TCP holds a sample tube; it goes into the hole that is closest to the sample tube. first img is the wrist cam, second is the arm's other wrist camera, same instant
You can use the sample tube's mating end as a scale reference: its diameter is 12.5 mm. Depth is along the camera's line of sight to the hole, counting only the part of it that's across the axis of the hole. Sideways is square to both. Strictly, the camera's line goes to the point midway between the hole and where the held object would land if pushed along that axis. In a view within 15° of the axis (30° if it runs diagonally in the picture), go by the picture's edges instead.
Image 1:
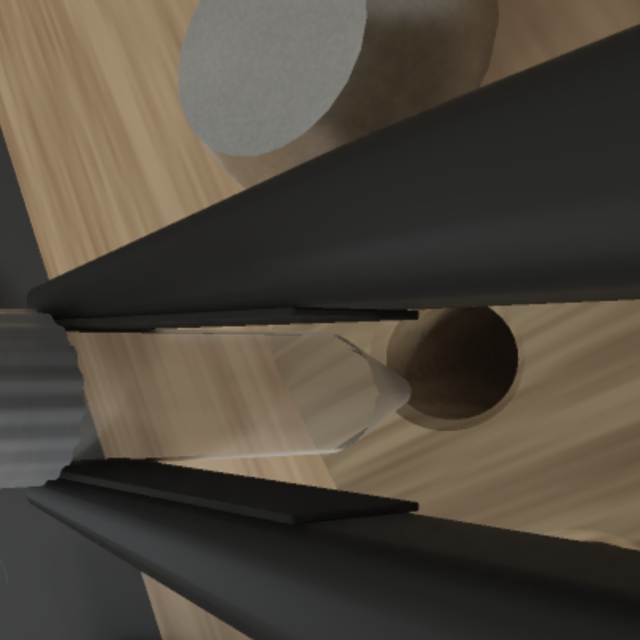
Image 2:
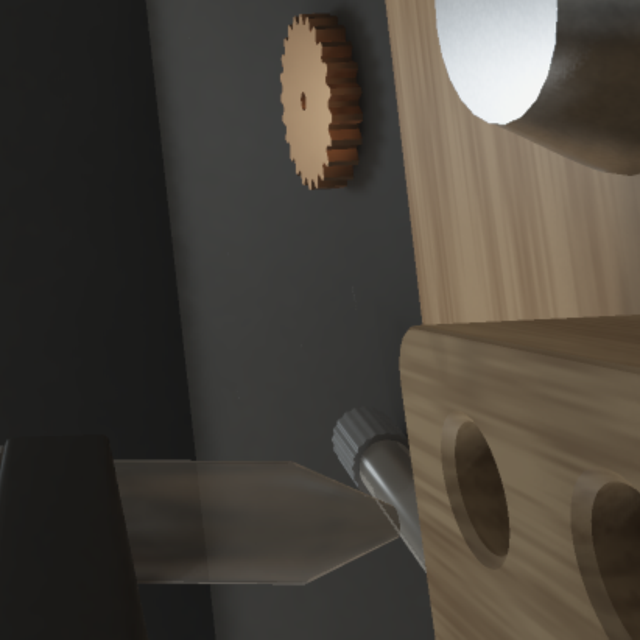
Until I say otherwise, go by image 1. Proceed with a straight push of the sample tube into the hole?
No. Tilt the sample tube's tail end 4° toward the viewer, pivoting on its tip. Shift the sample tube 3 mm toward the top of the picture and 1 mm away from the viewer. Then slide it straight in.
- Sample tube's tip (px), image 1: (396, 391)
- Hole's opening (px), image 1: (441, 358)
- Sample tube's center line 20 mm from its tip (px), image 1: (252, 393)
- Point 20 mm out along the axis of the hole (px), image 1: (319, 358)
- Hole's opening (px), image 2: (472, 487)
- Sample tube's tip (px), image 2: (395, 521)
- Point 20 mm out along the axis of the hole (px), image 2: (299, 495)
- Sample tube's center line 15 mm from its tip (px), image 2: (264, 520)
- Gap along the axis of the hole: 9 mm
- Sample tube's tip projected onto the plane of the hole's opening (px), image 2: (473, 517)
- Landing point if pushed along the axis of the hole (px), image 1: (449, 389)
